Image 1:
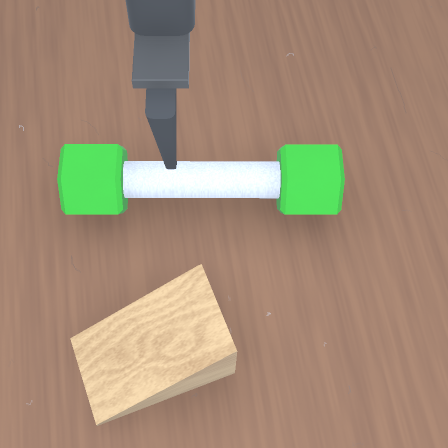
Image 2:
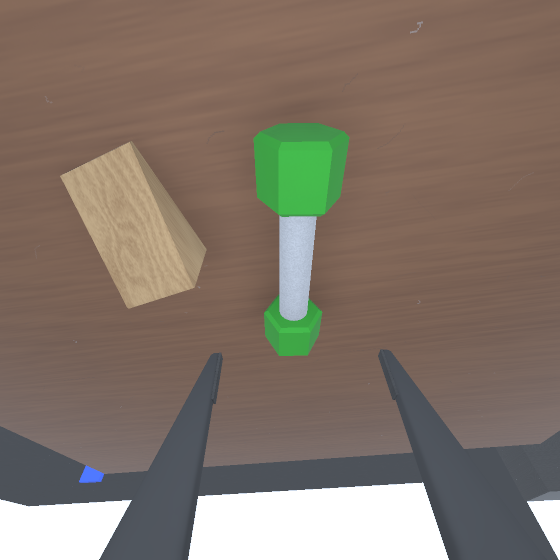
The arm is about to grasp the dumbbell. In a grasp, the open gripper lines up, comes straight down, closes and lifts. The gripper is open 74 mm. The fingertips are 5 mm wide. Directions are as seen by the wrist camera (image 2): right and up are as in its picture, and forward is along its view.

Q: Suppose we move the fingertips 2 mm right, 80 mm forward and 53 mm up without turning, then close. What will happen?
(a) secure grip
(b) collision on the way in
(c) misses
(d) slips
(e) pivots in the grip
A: a

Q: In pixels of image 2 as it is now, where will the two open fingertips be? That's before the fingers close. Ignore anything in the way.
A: (247, 257) and (344, 255)

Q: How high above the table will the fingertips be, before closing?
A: 13 mm
